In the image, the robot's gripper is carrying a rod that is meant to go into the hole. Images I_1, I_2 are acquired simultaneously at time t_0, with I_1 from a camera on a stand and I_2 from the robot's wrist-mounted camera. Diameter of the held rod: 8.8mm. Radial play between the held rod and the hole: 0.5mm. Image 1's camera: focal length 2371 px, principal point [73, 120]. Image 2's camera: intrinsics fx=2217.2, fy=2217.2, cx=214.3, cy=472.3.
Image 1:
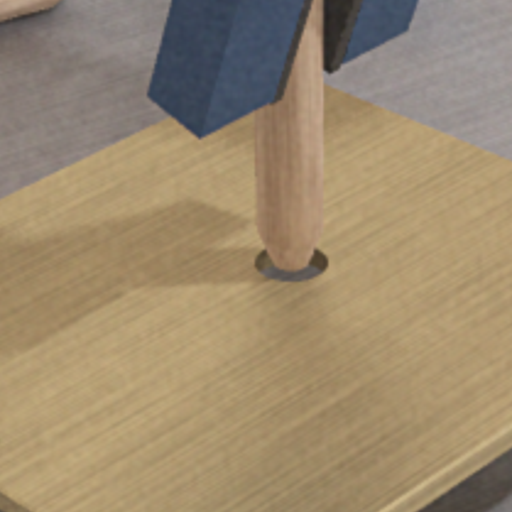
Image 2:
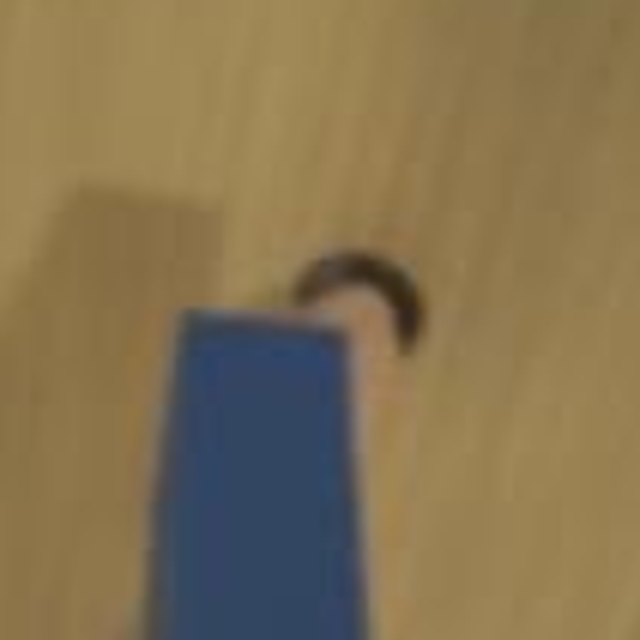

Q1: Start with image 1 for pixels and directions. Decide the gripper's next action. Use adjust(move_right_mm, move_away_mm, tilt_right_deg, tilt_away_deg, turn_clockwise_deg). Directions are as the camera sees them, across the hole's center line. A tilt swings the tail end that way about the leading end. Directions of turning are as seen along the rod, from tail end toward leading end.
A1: adjust(0.1, 0.1, 0, 1, 0)
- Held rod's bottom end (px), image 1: [290, 261]
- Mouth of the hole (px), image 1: [291, 262]
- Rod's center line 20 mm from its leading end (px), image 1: [288, 128]
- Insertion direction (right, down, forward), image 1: [0.05, 0.88, 0.47]
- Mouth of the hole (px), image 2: [358, 310]
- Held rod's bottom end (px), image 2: [357, 313]
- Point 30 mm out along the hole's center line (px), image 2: [226, 580]
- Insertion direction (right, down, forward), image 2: [0.31, -0.59, 0.74]
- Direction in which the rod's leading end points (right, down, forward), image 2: [0.31, -0.60, 0.73]
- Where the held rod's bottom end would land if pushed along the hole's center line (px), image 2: [358, 311]
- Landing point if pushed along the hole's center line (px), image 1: [290, 262]
